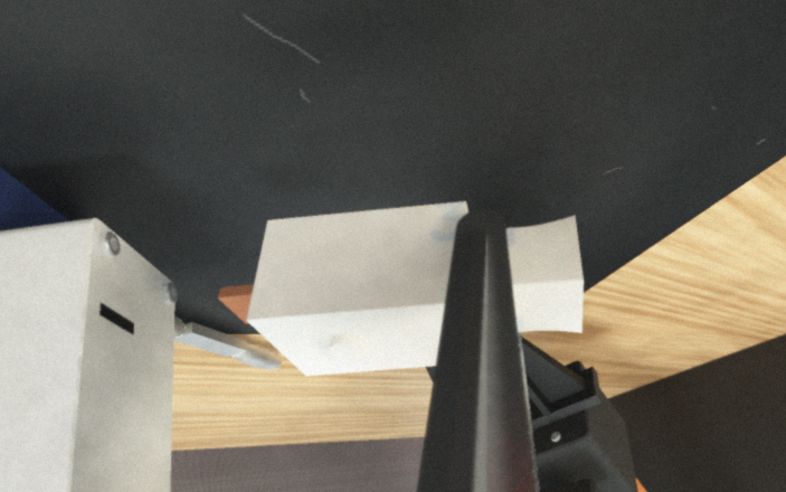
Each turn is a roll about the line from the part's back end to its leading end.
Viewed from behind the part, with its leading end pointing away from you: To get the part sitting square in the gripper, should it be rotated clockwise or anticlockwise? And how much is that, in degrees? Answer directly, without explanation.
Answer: 13° clockwise
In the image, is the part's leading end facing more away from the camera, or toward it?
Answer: Away
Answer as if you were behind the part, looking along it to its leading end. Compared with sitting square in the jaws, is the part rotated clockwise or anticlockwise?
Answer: Anticlockwise
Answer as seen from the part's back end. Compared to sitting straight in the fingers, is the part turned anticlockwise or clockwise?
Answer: Anticlockwise
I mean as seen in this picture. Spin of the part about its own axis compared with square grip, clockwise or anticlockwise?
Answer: Anticlockwise
